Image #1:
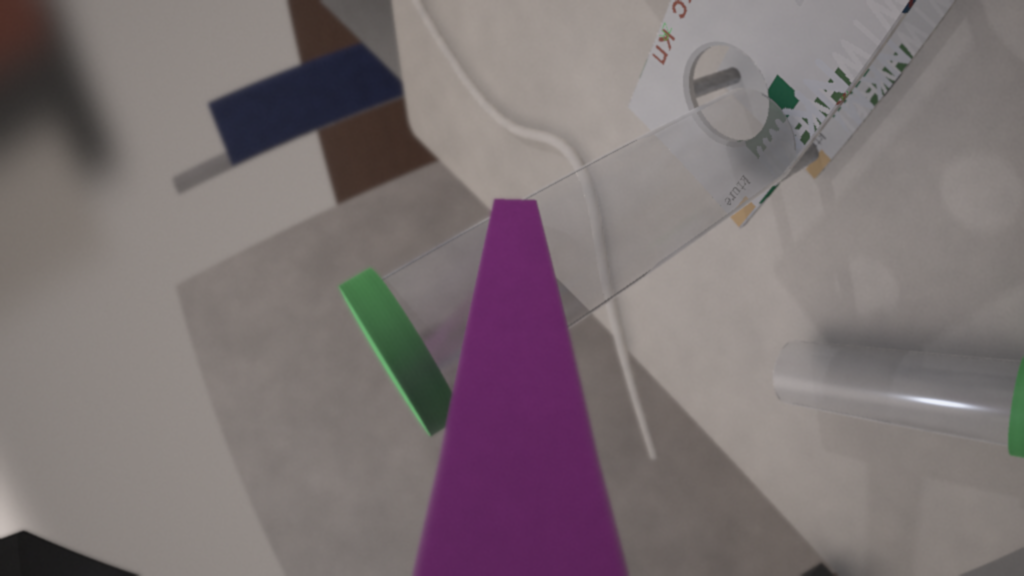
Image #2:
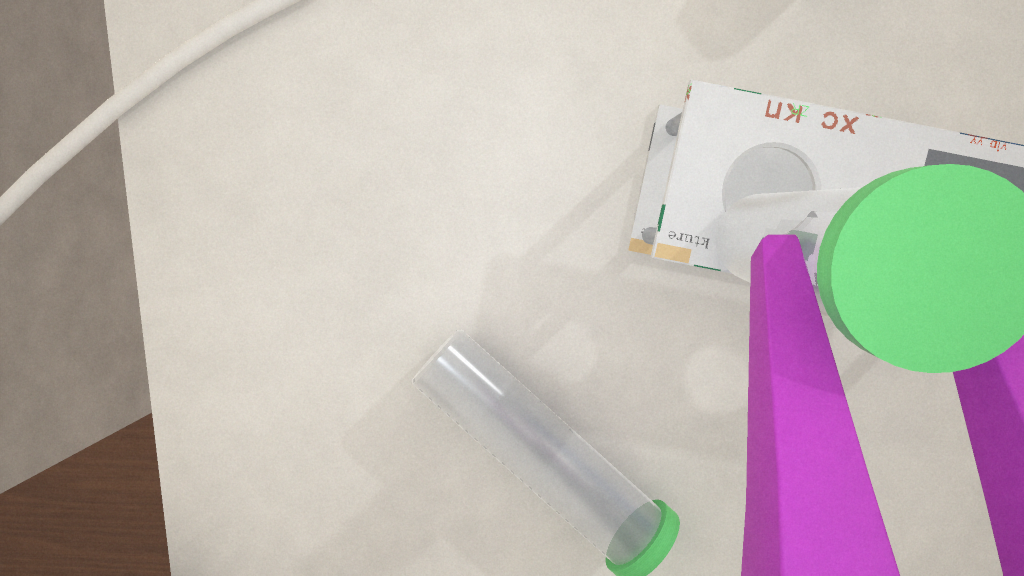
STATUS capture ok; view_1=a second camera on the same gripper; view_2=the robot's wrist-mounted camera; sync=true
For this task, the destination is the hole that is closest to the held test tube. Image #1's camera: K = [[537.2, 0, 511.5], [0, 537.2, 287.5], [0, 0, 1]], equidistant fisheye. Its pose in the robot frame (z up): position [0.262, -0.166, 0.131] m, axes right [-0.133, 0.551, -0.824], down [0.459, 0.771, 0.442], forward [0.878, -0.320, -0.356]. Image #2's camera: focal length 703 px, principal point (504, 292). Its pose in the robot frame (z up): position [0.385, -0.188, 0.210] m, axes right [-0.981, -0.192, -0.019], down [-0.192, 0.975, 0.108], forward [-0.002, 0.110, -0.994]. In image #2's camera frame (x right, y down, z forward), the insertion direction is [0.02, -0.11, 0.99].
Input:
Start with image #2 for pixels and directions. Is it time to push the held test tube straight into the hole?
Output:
Not yet. Swing the held test tube's rear end 4.7° further from the camera, pivoting on its tip. Move the held test tube 11 mm toward the top of the picture and 3 mm further from the camera. Then slide it straight in.
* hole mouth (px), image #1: (724, 95)
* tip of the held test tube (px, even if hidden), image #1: (756, 134)
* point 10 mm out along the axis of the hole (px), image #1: (695, 106)
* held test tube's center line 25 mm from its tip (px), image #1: (677, 182)
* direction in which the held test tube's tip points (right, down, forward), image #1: [0.81, -0.50, 0.30]
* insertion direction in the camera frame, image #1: [0.82, -0.44, 0.36]
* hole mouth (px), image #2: (771, 192)
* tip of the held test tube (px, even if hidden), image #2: (759, 238)
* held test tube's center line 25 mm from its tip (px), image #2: (791, 243)
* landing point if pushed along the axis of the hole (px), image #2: (758, 238)
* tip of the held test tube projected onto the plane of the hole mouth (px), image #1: (759, 133)
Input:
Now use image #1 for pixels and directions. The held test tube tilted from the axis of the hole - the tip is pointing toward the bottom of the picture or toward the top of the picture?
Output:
up
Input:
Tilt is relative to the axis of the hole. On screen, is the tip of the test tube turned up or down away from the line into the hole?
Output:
up
